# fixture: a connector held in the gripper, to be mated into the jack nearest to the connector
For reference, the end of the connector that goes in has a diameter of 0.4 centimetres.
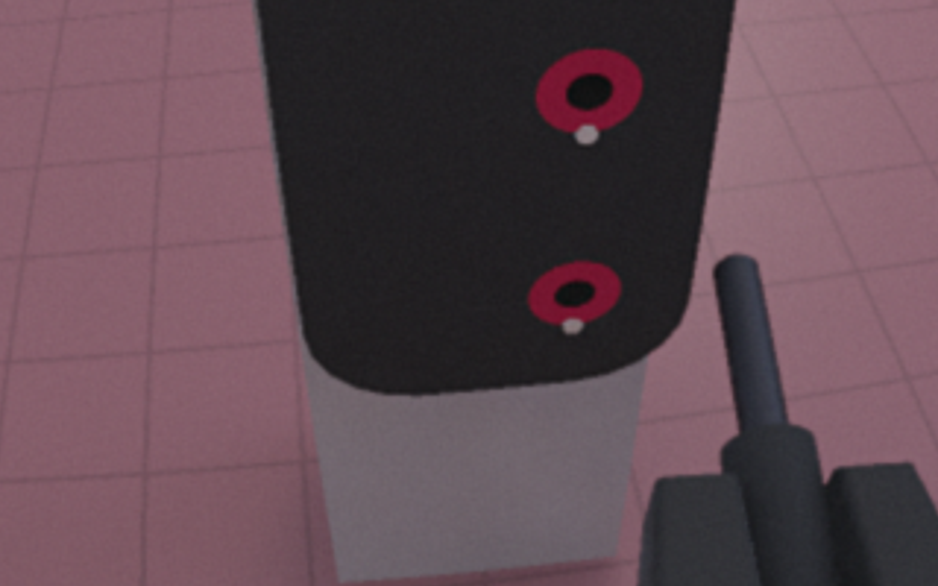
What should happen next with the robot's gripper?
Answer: Swing the connector's back end 7° right and 3° closer to the camera, pivoting on its leading end. Move the connector 7.6 mm left and 4.2 mm closer to the camera. Then guide it straight in.
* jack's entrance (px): (589, 91)
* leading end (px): (734, 263)
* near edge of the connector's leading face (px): (731, 254)
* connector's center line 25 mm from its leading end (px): (781, 530)
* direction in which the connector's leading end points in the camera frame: [0.00, -0.67, 0.74]
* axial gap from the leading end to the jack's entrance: 21.8 mm
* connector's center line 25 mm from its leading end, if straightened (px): (817, 513)
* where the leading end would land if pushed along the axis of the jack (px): (675, 98)
